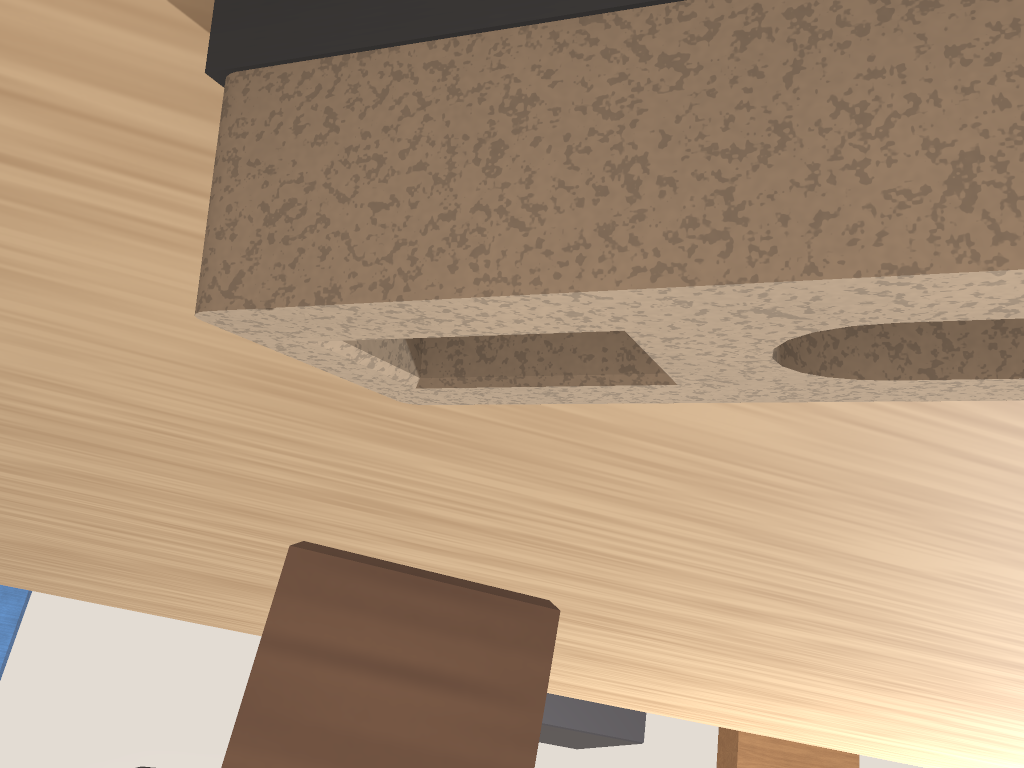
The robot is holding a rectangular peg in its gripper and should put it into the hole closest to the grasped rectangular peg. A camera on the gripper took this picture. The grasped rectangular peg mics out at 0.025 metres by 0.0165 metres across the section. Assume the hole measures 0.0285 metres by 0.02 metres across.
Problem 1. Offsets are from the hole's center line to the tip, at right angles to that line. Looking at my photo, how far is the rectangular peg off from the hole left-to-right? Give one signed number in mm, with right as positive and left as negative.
-6.6 mm
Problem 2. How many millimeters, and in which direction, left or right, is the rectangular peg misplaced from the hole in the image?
6.6 mm, left
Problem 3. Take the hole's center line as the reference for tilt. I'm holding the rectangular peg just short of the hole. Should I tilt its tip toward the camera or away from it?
Toward the camera.
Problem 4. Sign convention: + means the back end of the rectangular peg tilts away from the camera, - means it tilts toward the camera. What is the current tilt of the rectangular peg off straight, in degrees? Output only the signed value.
-16
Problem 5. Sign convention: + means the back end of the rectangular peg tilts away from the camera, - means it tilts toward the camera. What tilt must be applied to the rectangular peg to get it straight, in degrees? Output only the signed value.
+16
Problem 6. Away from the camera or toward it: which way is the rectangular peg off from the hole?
away
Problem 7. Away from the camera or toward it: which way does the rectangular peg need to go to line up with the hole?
toward
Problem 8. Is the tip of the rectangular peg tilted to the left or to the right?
The tip is tilted to the right.
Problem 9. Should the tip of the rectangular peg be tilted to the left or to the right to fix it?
The tip should be tilted to the left.
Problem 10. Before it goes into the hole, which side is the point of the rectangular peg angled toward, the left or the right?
It's angled toward the right.
